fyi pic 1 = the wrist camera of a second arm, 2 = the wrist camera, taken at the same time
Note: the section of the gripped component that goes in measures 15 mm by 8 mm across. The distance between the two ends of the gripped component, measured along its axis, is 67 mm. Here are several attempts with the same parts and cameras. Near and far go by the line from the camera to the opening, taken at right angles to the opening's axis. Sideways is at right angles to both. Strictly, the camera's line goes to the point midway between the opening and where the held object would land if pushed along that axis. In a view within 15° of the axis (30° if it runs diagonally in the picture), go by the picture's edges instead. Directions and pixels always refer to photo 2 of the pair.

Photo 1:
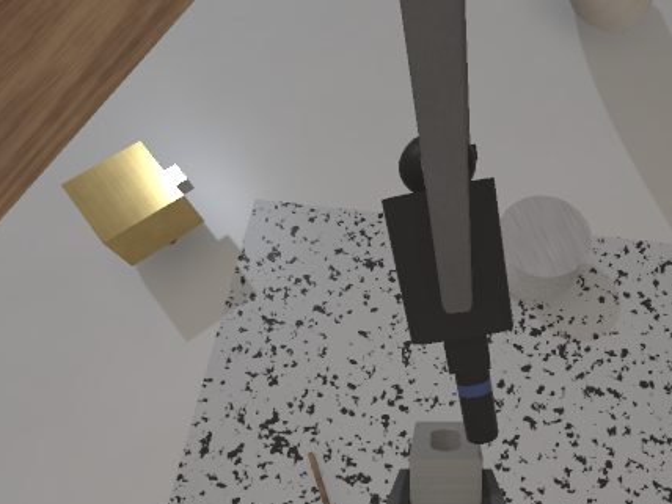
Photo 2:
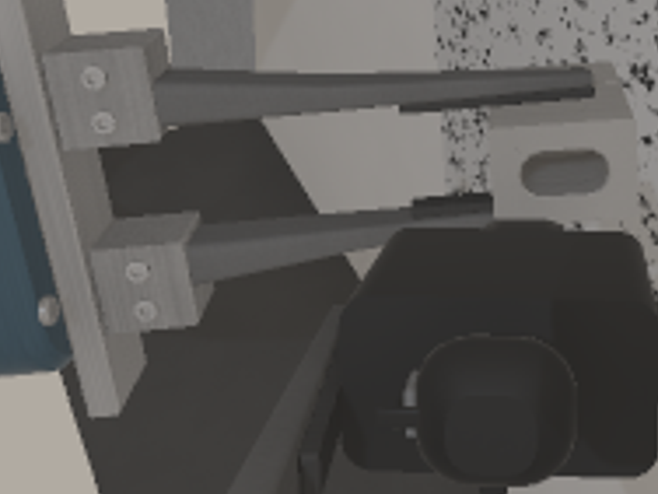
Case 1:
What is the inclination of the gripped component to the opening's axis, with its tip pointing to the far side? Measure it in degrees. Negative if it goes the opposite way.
10.3

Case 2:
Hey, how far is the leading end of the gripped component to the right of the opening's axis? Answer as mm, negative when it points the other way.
-8

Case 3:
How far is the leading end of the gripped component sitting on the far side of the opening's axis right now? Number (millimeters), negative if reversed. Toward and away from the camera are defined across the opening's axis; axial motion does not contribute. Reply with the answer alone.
9

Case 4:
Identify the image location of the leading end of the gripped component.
(524, 240)

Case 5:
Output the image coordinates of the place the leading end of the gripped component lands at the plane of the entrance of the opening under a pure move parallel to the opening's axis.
(523, 226)

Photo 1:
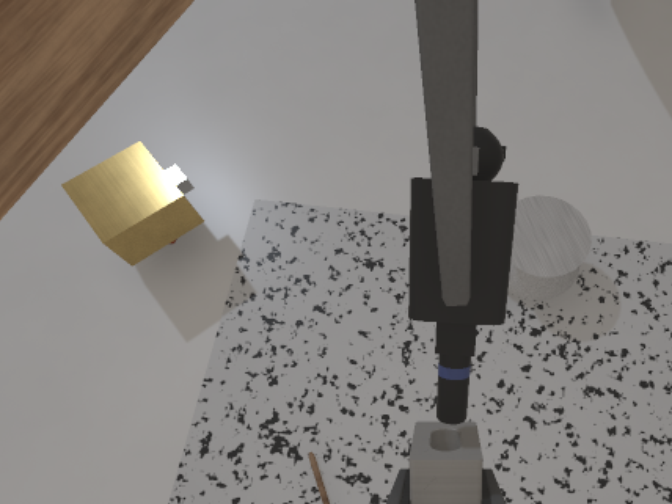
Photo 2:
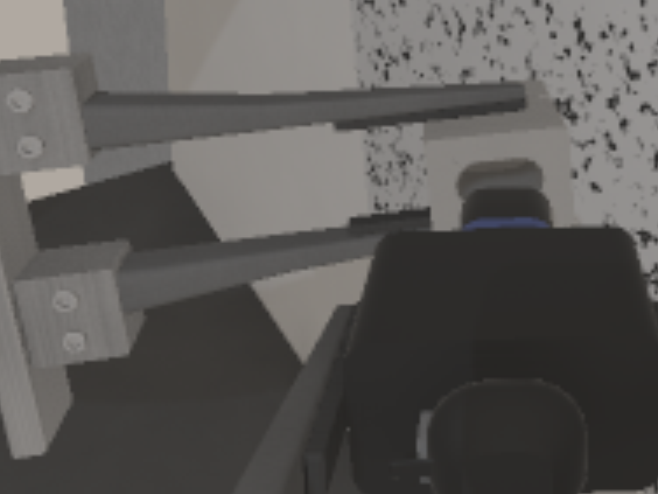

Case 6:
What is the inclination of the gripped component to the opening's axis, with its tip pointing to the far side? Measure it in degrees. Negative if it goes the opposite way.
-1.9

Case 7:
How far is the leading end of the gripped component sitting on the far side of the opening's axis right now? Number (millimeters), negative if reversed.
2

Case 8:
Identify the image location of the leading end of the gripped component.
(506, 208)

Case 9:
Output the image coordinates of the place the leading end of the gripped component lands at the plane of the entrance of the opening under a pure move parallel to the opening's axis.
(502, 192)

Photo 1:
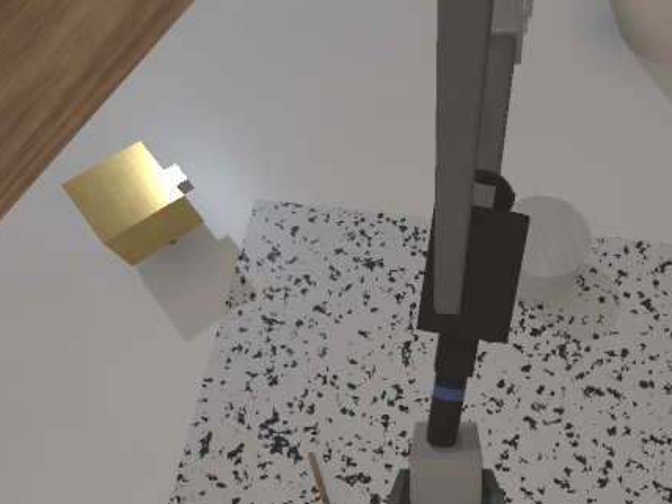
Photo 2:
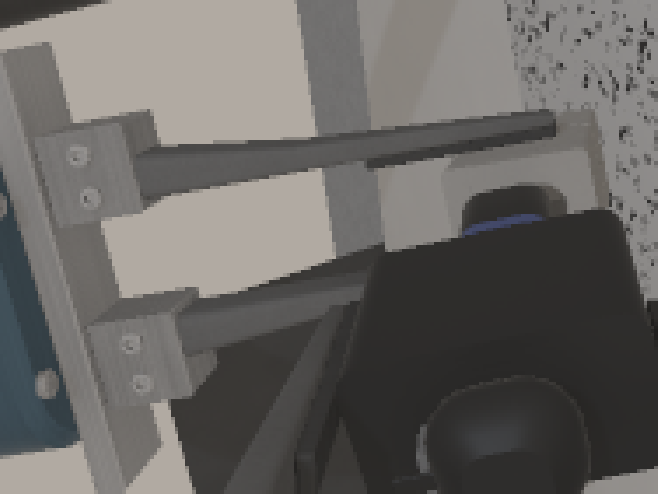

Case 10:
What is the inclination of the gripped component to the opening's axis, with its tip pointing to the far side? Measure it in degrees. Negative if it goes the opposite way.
-4.7

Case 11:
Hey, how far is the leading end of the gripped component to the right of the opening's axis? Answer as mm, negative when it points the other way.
-3

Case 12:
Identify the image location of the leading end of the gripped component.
(506, 208)

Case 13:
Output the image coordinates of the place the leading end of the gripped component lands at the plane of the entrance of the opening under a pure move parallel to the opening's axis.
(507, 206)

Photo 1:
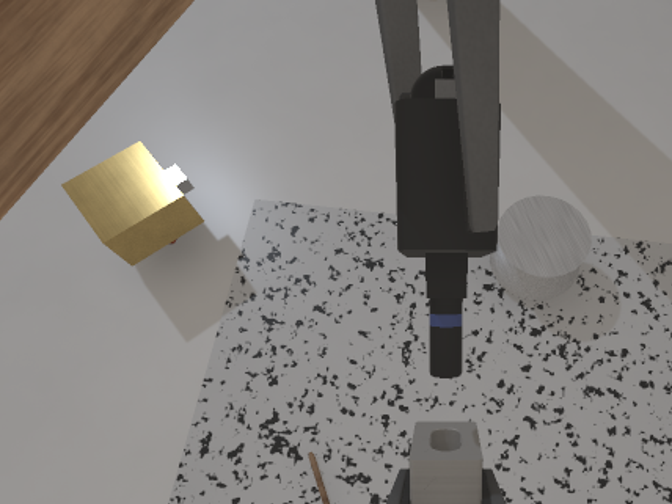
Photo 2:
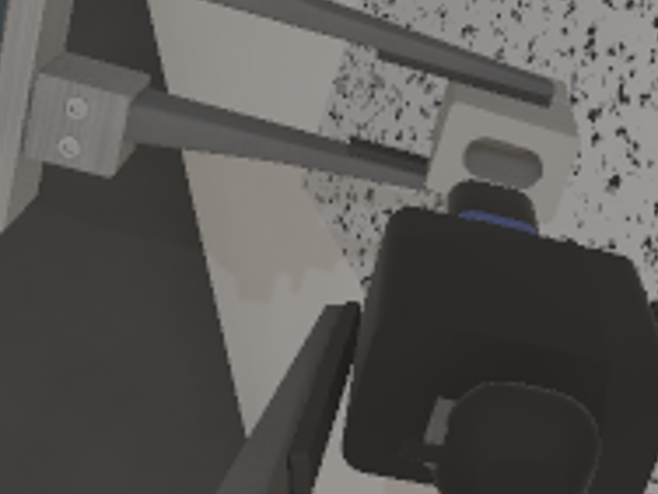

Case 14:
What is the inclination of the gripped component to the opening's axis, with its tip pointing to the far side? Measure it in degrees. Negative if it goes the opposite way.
-0.9

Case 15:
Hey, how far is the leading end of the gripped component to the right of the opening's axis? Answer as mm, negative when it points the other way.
-2

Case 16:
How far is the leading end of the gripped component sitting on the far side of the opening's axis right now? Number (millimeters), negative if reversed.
-1

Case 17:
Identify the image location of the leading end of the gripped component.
(490, 204)

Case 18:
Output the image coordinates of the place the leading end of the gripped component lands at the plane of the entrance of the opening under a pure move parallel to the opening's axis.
(490, 160)

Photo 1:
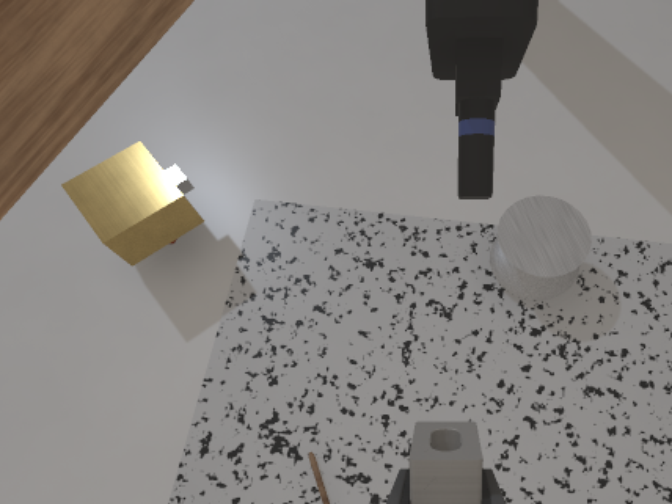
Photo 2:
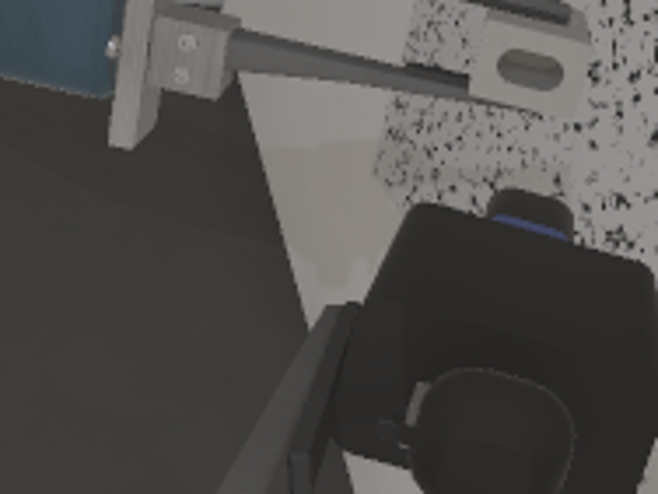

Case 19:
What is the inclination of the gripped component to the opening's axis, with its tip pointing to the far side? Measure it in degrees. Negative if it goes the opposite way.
1.0

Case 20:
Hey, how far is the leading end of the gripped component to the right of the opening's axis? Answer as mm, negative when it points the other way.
1

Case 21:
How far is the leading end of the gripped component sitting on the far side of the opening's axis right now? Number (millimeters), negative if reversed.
7

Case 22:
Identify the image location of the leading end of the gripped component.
(530, 213)

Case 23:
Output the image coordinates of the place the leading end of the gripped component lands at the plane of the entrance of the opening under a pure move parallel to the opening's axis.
(532, 101)

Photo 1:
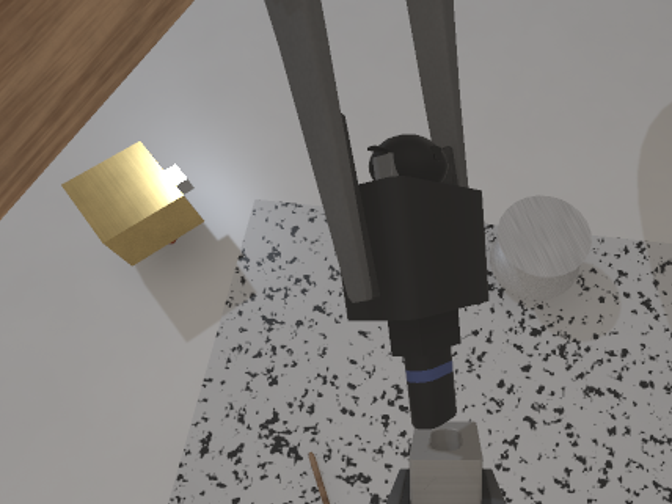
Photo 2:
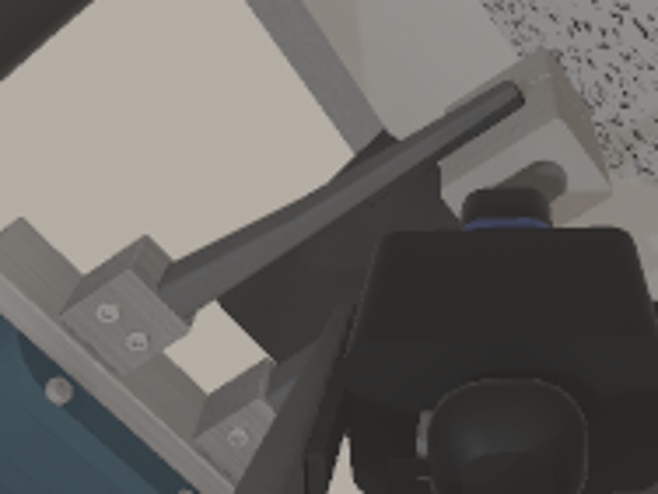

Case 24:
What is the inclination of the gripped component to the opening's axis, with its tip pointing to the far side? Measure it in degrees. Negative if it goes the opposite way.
5.2

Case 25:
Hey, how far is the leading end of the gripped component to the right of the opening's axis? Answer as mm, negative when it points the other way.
-4

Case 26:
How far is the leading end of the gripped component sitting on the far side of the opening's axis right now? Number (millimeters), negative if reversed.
-1

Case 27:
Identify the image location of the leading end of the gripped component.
(506, 208)

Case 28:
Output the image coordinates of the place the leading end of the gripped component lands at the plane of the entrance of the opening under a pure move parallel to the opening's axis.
(504, 189)
